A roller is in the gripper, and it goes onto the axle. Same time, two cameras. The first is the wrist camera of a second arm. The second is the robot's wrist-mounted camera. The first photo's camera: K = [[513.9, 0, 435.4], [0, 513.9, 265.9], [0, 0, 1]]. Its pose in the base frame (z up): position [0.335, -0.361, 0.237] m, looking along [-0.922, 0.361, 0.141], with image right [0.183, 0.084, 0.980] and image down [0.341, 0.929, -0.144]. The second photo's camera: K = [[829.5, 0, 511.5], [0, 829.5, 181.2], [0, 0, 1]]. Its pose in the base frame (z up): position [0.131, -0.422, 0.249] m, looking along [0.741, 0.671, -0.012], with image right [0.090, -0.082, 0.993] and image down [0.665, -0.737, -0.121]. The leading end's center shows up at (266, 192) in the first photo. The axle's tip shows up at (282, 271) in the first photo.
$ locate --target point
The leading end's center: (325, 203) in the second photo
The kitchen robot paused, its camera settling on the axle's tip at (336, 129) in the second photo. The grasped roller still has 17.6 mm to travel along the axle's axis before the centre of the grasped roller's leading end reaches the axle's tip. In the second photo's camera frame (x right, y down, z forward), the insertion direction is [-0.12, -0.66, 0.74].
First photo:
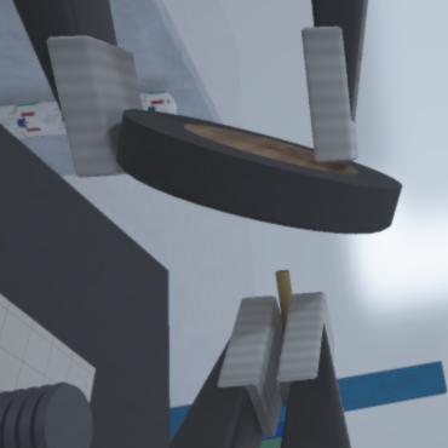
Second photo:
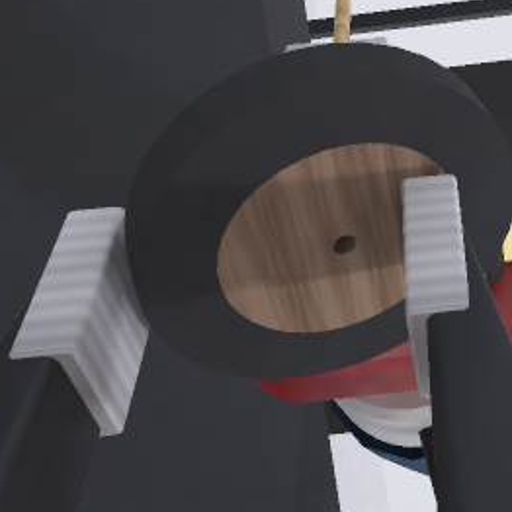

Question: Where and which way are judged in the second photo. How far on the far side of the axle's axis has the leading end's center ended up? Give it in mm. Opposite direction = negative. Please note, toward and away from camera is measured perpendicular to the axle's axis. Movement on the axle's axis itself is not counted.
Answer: 0
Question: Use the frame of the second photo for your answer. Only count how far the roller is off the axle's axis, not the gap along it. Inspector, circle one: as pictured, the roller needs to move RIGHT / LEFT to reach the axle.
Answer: Right
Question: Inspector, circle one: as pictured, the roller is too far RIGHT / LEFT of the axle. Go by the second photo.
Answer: Left
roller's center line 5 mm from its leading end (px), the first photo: (271, 169)
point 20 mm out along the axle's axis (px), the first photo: (269, 181)
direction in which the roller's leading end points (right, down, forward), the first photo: [-0.28, 0.93, 0.23]
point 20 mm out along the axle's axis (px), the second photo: (332, 213)
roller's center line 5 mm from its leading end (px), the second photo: (335, 224)
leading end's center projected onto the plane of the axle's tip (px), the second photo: (329, 130)
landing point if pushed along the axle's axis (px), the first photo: (277, 271)
